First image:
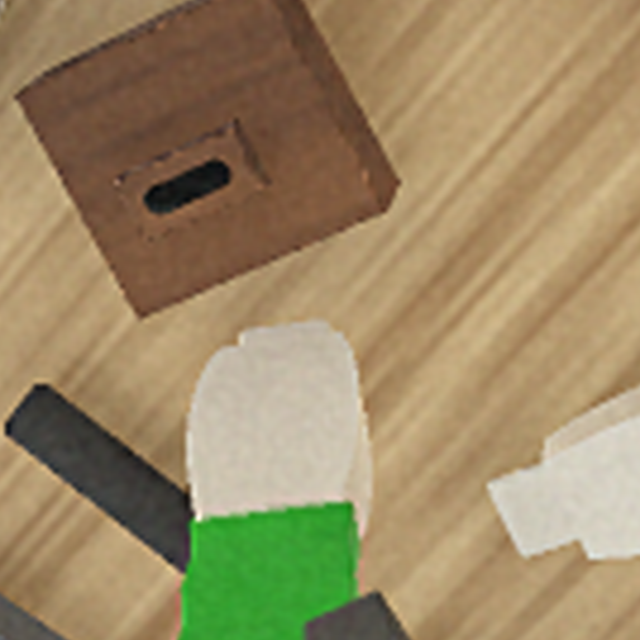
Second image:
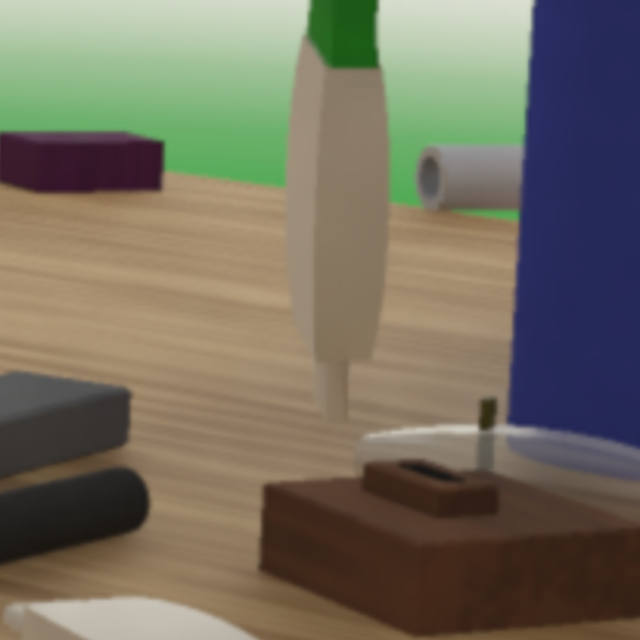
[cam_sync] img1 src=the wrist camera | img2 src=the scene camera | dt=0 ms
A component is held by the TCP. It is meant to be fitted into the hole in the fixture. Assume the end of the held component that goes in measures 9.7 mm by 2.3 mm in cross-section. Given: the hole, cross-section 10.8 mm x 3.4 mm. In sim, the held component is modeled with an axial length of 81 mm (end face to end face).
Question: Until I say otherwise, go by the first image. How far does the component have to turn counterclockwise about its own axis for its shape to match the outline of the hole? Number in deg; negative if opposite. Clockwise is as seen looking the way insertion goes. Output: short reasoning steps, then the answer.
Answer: Across its tip, its midline runs from (244, 339) to (330, 328)
Matched to the hole, that would run from (248, 352) to (325, 315)
So it's rolled about 20° clockwise
Final answer: 20

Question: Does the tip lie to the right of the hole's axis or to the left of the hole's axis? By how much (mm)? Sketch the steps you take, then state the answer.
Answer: Tip at (287, 333), hole at (187, 187)
Gap along the axis ≈ 8.6 mm
Pushed straight in, it lands at (304, 301)
Its miss has a component of 117.3 px right
Scale that way ≈ 9.07 px/mm
Offset = 117.3 / 9.07 = 12.9 mm
Final answer: 12.9 mm right

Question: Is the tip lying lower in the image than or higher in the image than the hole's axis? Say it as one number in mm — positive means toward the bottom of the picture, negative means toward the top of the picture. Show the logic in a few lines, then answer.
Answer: Tip at (287, 333), hole at (187, 187)
Gap along the axis ≈ 8.6 mm
Pushed straight in, it lands at (304, 301)
Its miss has a component of 103.7 px toward the bottom of the picture
Scale that way ≈ 8.72 px/mm
Offset = 103.7 / 8.72 = 11.9 mm
Final answer: 11.9

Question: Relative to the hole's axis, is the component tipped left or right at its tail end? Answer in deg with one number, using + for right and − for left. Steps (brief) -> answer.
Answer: Tip at (287, 333)
50 mm back along its center line: (270, 615)
If it were straight, that would be at (150, 588)
The difference has a component of 118.4 px right
At about 12.53 px/mm, that's 118.4 / 12.53 = 9.4 mm
Its tail end leans asin(9.4 / 50) = 11° that way, so its tip points left
Final answer: 11

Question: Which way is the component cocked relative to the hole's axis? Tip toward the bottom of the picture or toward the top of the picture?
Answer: Up
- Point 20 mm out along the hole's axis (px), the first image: (133, 254)
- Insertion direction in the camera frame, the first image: [0.25, -0.20, 0.95]
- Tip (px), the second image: (329, 409)
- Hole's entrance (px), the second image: (430, 472)
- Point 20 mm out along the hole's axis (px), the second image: (441, 287)
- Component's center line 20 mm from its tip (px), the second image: (335, 225)
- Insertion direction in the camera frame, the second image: [-0.06, 0.99, 0.08]
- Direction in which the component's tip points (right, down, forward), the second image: [-0.03, 0.96, 0.27]
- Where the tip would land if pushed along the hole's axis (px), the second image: (324, 491)

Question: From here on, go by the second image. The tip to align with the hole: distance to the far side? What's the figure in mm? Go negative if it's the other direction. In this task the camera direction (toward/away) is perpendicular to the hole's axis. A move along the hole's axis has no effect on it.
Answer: 13.6

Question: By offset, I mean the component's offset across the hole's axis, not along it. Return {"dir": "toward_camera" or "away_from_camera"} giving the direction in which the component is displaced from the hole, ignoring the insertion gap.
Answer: {"dir": "toward_camera"}
